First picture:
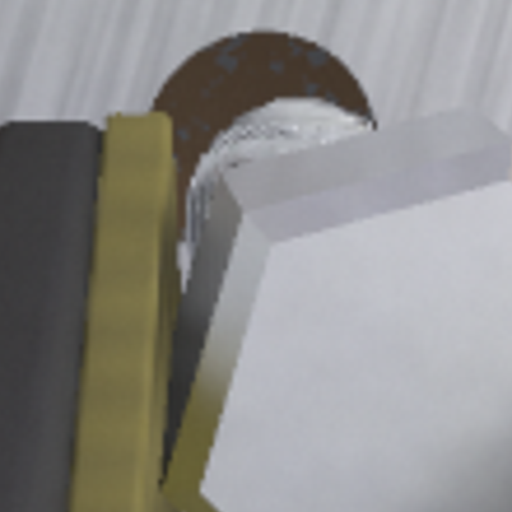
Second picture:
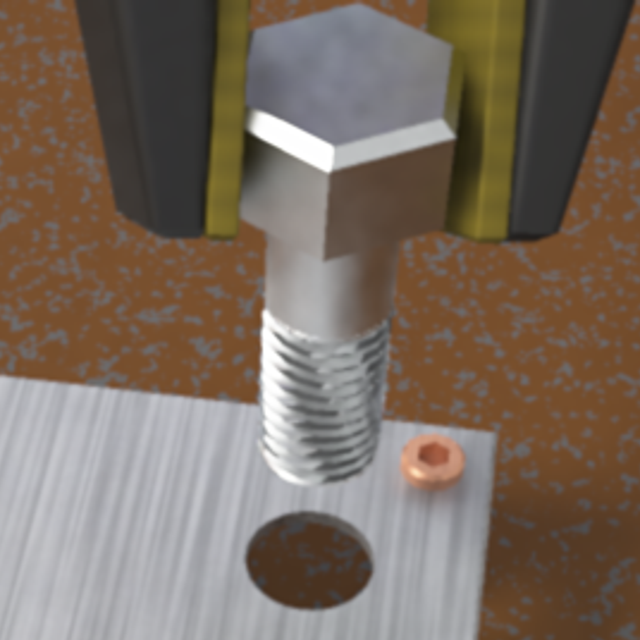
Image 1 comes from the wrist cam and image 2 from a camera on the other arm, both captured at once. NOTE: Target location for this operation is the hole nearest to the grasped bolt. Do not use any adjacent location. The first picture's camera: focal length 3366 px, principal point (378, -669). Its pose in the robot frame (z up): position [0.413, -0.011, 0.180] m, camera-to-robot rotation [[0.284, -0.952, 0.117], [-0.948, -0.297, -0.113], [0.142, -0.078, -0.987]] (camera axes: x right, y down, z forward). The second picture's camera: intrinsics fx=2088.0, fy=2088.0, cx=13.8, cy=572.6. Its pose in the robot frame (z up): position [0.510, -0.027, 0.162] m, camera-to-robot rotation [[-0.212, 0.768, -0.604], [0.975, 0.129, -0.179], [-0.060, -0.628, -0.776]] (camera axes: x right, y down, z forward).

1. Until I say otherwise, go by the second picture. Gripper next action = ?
It's lined up and straight, so slide it straight in.
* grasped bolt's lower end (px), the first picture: (297, 213)
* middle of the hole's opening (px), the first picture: (260, 151)
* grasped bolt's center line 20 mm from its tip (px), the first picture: (362, 309)
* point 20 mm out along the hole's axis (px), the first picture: (313, 230)
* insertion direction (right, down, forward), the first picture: [-0.14, 0.08, 0.99]
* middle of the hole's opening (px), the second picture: (309, 560)
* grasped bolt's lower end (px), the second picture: (317, 445)
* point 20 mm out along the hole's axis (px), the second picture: (322, 401)
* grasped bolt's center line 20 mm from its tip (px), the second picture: (331, 264)
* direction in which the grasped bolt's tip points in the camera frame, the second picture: [0.06, 0.62, 0.78]
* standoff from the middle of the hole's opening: 14.5 mm
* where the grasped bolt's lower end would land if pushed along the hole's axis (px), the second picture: (309, 557)
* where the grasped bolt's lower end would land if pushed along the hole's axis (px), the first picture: (260, 157)
